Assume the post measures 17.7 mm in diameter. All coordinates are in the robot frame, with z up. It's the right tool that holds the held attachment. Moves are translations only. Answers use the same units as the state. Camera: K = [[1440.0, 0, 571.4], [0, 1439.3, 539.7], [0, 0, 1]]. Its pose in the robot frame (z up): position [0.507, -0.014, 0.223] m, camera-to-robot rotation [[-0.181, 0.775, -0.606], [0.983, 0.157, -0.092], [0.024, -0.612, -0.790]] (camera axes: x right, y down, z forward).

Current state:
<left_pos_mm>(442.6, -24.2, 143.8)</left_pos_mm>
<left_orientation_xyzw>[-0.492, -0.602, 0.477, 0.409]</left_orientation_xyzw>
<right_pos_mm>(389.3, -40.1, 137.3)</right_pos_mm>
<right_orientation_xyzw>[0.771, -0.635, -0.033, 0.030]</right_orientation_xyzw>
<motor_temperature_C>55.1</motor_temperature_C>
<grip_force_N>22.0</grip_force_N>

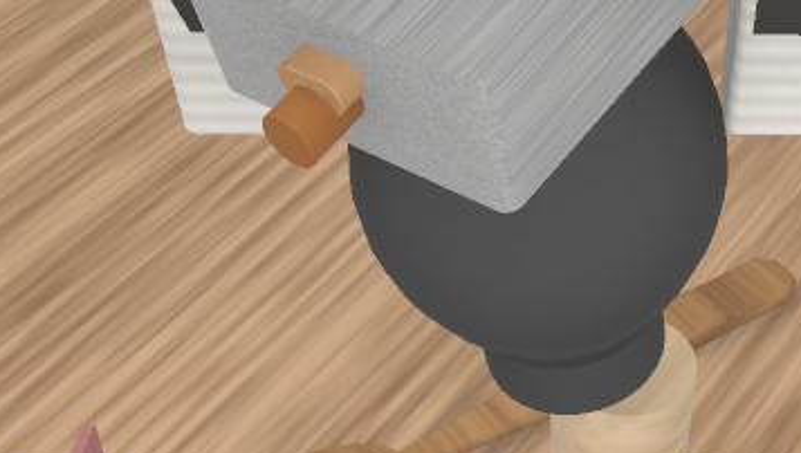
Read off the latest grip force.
22.0 N
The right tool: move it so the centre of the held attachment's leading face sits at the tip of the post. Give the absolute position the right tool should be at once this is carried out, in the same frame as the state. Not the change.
(388.6, -34.0, 134.4)
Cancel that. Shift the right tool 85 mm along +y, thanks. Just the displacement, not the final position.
(0.0, 85.0, 0.0)
